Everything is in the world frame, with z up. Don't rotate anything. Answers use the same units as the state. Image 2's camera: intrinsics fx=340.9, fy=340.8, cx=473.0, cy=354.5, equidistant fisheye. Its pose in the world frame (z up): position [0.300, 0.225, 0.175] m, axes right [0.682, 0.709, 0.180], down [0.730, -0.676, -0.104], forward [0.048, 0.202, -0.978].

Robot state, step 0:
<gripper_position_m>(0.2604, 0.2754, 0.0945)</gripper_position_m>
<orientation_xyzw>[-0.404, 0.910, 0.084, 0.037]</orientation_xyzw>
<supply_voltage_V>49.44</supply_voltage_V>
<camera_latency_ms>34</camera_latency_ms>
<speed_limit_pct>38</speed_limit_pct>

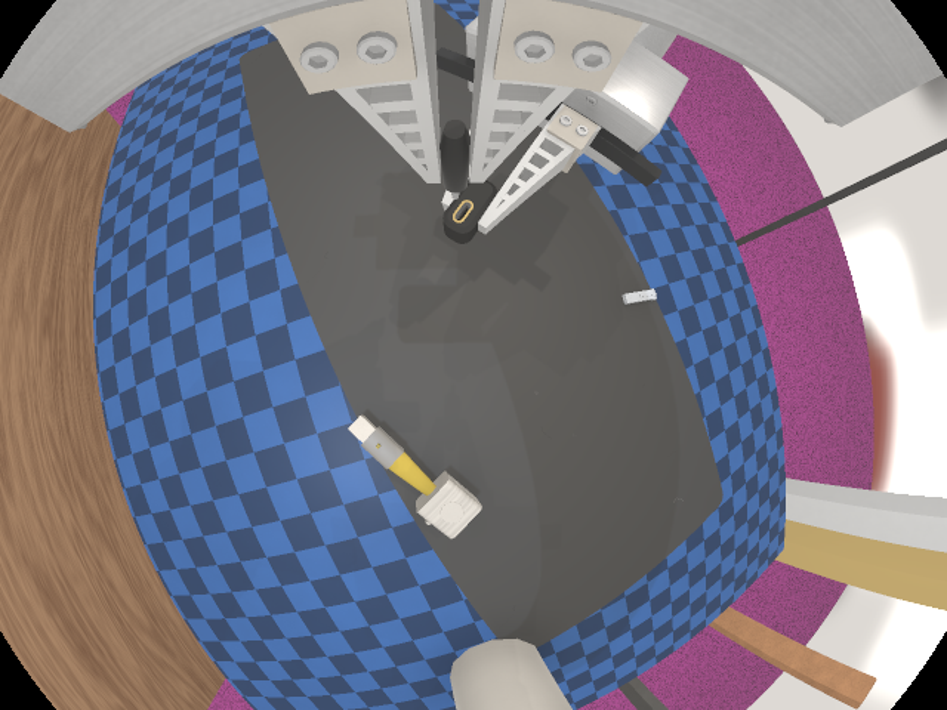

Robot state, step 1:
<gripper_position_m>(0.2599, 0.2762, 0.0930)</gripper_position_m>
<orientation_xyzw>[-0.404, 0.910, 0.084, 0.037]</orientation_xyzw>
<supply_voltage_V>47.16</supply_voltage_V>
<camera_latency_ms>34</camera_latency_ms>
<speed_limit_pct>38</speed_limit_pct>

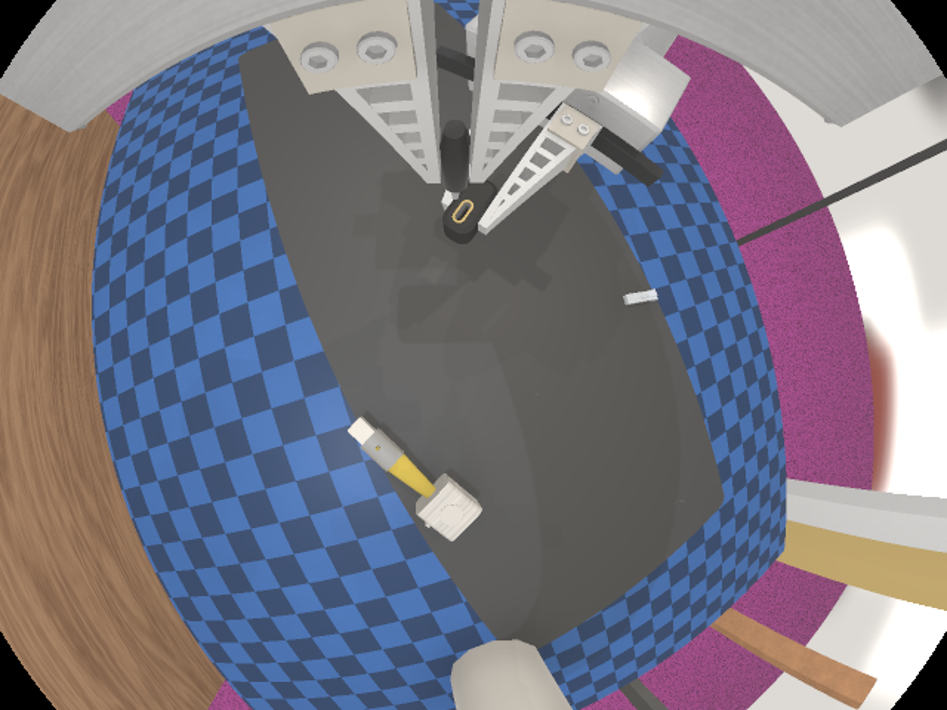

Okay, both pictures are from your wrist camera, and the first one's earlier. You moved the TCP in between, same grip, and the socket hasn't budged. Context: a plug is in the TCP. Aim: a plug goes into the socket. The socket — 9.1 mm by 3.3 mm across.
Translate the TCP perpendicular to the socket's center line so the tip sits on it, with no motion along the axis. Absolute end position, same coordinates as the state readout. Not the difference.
(0.2636, 0.2764, 0.0930)
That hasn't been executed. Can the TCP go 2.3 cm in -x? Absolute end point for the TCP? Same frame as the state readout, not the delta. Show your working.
Now at (0.2599, 0.2762, 0.0930)
Move by (-0.0230, 0.0000, 0.0000)
x: 0.2599 - 0.0230 = 0.2369
y: 0.2762 + 0.0000 = 0.2762
z: 0.0930 + 0.0000 = 0.0930
Final answer: (0.2369, 0.2762, 0.0930)
